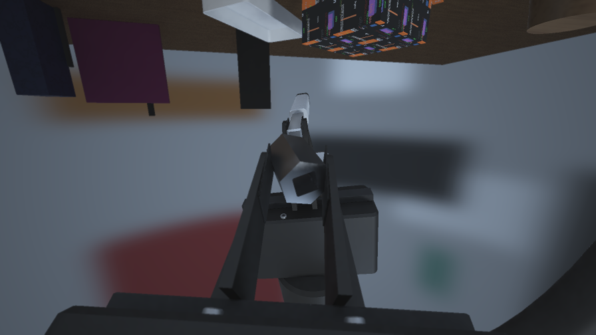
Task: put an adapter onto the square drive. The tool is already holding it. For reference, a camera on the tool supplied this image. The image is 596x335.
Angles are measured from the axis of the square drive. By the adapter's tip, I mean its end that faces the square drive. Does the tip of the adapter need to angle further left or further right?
Further right

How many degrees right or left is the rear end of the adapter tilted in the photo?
21° right.

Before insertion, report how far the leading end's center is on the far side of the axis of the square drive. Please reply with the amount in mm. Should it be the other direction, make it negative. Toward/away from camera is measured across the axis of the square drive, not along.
-0.9

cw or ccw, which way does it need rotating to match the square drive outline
cw

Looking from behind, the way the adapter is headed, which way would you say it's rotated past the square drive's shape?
Counterclockwise.
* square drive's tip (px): [294, 136]
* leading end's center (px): [287, 152]
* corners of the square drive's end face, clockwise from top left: [287, 131], [300, 130], [301, 141], [289, 143]
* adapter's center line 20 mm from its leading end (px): [298, 172]
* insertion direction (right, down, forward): [0.06, -0.44, 0.90]
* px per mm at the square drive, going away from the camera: 1.5
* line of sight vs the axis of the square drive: 18 deg
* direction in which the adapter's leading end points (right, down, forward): [-0.29, -0.49, 0.82]
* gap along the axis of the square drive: 31.4 mm
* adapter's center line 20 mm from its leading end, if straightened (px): [282, 169]
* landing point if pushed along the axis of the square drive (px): [292, 134]
